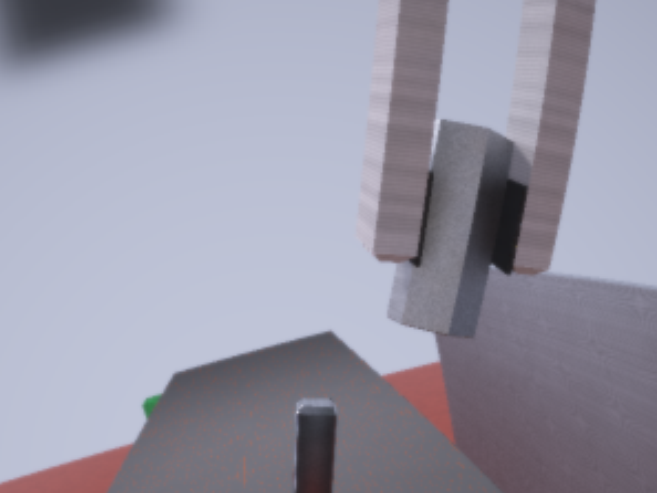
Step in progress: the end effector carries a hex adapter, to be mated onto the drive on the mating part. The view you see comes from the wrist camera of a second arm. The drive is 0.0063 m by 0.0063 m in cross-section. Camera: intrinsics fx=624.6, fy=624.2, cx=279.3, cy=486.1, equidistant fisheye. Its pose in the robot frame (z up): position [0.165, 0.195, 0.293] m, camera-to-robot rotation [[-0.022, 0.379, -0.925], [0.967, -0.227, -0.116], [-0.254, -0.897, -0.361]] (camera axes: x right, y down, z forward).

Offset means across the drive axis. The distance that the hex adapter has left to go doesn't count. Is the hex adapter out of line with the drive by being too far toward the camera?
No

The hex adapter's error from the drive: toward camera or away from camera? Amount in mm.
Away from camera, 6.0 mm.

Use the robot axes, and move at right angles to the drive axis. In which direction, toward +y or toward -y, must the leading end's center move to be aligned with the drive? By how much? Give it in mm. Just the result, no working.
-y, 16.9 mm

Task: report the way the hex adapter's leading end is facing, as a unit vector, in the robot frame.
[-0.01, -0.41, -0.91]

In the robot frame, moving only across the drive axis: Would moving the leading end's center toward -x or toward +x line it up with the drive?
+x

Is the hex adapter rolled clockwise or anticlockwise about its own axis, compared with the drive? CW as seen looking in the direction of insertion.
anticlockwise

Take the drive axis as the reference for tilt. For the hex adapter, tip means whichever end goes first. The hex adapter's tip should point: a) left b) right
b

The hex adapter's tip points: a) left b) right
a

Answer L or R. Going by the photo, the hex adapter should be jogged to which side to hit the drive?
L

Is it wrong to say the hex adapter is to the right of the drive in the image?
No

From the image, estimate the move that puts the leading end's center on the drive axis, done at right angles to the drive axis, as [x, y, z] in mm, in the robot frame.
[3.7, -16.9, 4.9]

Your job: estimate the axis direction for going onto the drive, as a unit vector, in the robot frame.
[-0.02, -0.28, -0.96]

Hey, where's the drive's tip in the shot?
(316, 402)

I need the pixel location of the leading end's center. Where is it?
(429, 327)

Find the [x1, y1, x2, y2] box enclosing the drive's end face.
[299, 397, 334, 407]

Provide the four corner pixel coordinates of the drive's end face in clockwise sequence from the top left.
(300, 397), (332, 398), (334, 407), (299, 406)

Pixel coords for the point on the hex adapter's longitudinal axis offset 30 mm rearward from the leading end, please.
(466, 145)

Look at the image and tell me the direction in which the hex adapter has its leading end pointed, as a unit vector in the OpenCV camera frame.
[-0.16, 0.91, 0.39]

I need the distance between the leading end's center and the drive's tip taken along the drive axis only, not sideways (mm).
12.3 mm

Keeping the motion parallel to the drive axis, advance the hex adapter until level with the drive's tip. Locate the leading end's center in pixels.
(423, 401)
